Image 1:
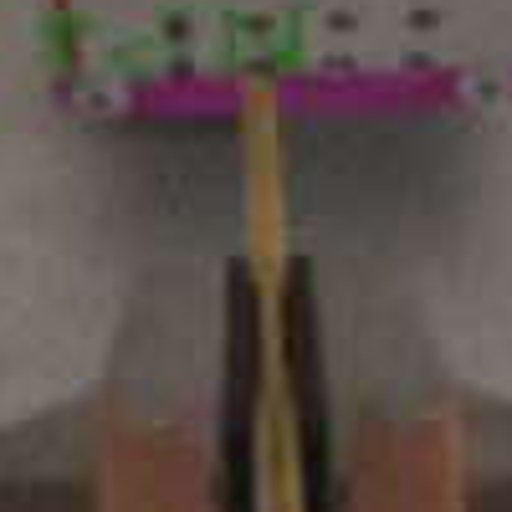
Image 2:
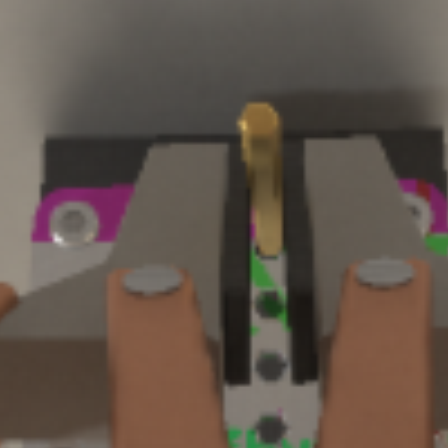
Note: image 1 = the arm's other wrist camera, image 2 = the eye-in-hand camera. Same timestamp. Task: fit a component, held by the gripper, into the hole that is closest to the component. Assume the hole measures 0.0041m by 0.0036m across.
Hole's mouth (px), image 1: (259, 69)
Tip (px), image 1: (257, 82)
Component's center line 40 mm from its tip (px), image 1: (276, 426)
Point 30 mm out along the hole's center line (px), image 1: (269, 330)
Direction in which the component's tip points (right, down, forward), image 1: [0.01, -0.74, 0.67]
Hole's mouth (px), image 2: (268, 244)
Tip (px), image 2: (270, 243)
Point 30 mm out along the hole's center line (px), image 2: (266, 152)
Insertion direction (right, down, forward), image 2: [0.08, 0.52, 0.85]
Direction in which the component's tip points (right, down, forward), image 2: [0.10, 0.39, 0.92]
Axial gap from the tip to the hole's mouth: 2 mm
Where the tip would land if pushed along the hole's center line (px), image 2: (270, 248)
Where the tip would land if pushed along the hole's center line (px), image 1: (256, 66)
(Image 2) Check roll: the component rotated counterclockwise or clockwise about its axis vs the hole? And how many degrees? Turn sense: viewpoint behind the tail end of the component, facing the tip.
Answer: Hard to tell from this view: somewhere between 12° clockwise and 30° counterclockwise. I'd look again from closer, or from another side.
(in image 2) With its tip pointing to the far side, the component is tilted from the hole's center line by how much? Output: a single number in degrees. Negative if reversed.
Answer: +8
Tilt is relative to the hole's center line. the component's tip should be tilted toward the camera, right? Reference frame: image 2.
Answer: yes
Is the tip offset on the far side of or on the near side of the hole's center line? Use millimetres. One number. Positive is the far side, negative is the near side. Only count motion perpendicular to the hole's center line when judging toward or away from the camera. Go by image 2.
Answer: 0
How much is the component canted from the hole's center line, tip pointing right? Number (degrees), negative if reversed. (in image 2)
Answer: +1
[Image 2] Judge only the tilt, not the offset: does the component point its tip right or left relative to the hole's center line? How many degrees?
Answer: Right, 1°
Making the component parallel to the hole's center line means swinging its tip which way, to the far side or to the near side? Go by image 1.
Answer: Near side
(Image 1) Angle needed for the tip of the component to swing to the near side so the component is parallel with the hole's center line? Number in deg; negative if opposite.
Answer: +8
